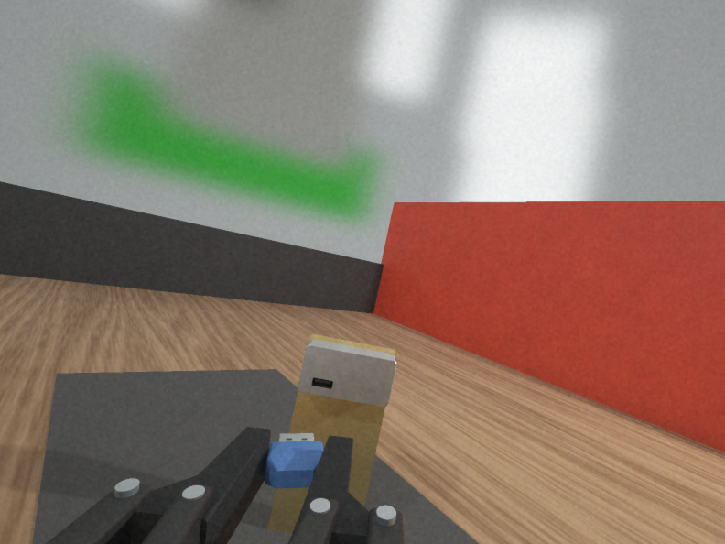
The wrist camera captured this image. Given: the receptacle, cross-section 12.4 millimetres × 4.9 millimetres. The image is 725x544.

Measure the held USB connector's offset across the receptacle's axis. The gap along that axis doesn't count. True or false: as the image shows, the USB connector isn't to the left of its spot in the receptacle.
False
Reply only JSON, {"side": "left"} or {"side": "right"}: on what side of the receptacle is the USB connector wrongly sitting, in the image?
{"side": "left"}
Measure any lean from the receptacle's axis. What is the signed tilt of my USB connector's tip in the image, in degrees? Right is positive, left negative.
-7°
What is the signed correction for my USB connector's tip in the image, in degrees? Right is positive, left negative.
7°
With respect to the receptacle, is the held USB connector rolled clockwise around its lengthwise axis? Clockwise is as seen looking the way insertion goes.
No
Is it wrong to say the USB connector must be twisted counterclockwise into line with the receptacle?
Yes
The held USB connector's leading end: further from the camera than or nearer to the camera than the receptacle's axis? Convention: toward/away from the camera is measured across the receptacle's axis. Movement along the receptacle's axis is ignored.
Nearer
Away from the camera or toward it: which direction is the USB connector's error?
Toward the camera.
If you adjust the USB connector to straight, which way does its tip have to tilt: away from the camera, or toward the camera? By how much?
Toward the camera, 7 degrees
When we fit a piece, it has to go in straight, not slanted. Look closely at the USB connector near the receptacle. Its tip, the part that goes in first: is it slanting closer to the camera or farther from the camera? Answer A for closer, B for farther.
B
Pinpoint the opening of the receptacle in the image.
[322, 383]
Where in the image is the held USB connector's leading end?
[296, 439]
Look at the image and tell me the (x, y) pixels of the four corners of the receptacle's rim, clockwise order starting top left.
[313, 377], [333, 381], [331, 389], [311, 385]
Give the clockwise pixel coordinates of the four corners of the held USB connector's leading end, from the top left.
[279, 433], [313, 433], [312, 445], [278, 446]
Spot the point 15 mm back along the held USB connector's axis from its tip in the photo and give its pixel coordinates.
[295, 457]
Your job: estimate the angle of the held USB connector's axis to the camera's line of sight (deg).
20
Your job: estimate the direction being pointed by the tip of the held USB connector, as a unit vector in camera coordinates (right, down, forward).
[-0.26, 0.09, 0.96]
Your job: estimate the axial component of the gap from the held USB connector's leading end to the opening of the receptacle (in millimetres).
88.6
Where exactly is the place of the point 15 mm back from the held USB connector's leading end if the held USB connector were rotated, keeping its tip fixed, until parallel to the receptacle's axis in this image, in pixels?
[288, 461]
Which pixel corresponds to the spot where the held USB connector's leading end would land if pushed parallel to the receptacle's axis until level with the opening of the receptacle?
[322, 369]
